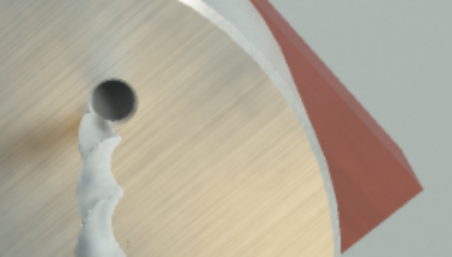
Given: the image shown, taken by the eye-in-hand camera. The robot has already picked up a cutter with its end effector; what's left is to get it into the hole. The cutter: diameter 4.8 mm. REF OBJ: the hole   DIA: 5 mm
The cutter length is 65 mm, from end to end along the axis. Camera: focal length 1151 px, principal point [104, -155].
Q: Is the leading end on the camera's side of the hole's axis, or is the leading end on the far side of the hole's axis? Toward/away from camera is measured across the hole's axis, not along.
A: far side

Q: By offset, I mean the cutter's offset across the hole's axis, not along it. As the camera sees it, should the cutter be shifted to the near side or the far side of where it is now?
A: the near side

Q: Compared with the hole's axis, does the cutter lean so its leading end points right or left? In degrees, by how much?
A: 1° left

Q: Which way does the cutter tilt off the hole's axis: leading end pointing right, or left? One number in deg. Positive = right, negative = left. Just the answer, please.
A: -1

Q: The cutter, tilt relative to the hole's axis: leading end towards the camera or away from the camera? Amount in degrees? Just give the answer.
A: 1° towards
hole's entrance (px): [112, 102]
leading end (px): [99, 127]
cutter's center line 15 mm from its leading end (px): [100, 194]
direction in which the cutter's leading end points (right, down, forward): [-0.01, -0.20, 0.98]
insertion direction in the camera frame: [0.01, -0.18, 0.98]
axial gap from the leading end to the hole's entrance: 1 mm
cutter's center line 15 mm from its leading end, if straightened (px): [97, 190]
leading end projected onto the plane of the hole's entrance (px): [99, 122]
